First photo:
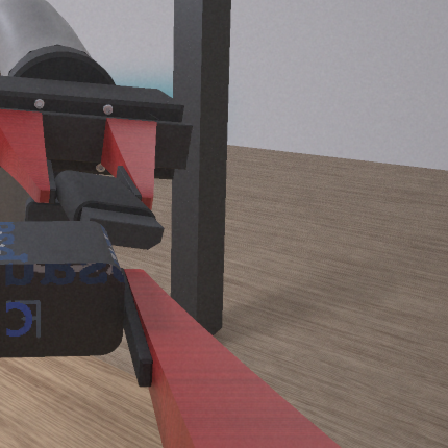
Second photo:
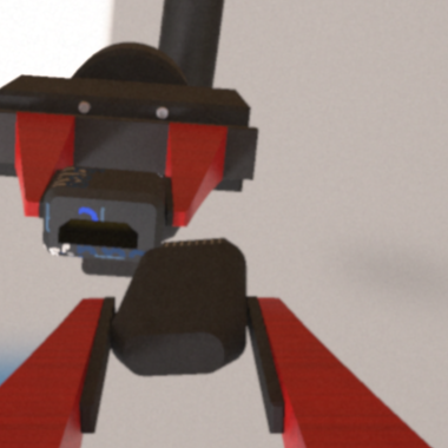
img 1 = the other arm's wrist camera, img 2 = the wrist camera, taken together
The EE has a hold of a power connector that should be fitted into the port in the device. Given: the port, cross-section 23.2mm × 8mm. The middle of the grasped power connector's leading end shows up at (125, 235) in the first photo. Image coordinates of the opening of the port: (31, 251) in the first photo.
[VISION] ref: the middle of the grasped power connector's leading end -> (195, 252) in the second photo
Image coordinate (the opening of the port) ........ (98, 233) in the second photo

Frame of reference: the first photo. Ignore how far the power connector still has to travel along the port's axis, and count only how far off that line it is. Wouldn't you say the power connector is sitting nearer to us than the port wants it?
No

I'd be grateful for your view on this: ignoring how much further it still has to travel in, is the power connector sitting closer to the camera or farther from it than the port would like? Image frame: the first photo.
farther

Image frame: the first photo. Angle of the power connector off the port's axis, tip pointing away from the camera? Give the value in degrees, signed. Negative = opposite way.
0

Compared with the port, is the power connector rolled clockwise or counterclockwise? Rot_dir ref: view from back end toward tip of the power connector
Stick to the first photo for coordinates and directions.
Counterclockwise

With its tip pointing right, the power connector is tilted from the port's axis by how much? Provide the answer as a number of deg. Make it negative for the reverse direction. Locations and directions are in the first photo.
7

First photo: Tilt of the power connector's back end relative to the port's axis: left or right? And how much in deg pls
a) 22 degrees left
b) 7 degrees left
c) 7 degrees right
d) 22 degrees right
b

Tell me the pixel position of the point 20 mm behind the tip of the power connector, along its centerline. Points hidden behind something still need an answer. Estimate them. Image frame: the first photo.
(106, 211)

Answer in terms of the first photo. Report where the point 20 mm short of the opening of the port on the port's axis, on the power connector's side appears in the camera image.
(29, 219)

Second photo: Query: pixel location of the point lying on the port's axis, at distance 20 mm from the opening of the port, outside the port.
(88, 263)

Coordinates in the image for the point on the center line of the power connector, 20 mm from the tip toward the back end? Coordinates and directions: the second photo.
(188, 285)

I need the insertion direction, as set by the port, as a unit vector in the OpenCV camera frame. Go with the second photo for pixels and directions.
[0.02, -0.20, 0.98]

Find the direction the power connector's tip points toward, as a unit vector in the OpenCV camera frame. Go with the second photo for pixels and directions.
[0.13, -0.16, 0.98]

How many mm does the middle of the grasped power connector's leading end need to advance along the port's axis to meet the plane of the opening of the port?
18.7 mm

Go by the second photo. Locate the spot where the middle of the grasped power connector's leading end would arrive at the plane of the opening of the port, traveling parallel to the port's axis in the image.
(193, 226)

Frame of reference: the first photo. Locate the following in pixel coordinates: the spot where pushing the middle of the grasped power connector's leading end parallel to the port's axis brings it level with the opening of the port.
(139, 266)

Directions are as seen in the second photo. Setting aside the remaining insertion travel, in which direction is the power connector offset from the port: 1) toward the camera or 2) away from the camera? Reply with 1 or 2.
1

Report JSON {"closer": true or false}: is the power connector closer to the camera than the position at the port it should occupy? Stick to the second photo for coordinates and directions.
{"closer": true}
